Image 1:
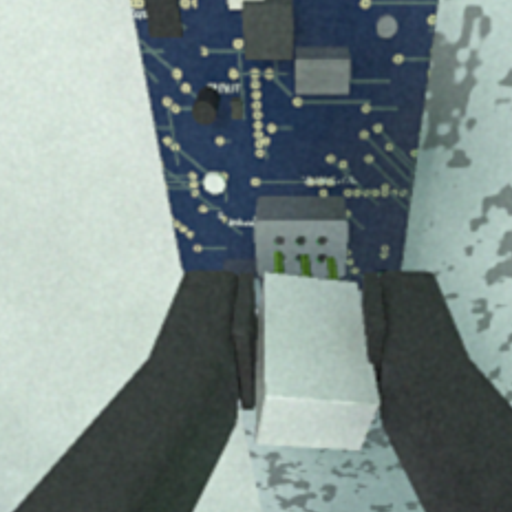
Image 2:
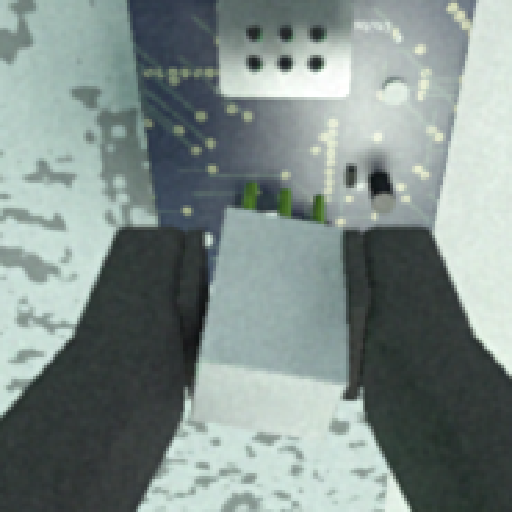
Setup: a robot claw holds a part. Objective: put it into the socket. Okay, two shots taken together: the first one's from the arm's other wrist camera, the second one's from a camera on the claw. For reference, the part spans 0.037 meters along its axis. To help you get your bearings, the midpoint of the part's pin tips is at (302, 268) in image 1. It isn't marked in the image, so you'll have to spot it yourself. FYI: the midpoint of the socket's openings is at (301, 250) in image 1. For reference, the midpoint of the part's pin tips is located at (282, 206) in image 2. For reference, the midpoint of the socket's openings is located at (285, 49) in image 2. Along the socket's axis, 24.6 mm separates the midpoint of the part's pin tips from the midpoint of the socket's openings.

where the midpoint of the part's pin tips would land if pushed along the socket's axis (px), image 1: (303, 200)

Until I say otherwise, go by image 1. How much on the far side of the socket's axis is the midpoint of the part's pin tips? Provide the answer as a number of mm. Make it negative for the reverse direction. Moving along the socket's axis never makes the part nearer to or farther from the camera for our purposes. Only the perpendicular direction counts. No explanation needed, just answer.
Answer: -13.5
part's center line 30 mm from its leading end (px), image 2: (269, 355)

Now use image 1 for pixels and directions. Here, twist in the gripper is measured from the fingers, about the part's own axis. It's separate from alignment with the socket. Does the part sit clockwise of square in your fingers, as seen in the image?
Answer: Yes

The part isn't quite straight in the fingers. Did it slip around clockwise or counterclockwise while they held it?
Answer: It slipped around clockwise, 10.7 degrees.
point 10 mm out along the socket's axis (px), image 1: (300, 276)
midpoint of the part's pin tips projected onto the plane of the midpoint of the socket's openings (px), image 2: (281, 123)

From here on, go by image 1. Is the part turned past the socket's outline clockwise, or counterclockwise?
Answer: clockwise

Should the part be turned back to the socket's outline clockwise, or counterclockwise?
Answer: counterclockwise
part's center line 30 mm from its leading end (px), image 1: (312, 387)

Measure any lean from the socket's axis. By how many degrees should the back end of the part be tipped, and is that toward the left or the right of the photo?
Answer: 3.5°, toward the left.

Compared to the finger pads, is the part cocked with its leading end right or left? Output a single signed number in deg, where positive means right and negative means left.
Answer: -3.5
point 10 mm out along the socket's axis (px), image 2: (285, 78)

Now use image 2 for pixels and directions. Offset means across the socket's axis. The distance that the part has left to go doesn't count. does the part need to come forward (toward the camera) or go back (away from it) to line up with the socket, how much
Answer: forward, 13.5 mm

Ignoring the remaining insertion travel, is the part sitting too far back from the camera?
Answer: Yes.
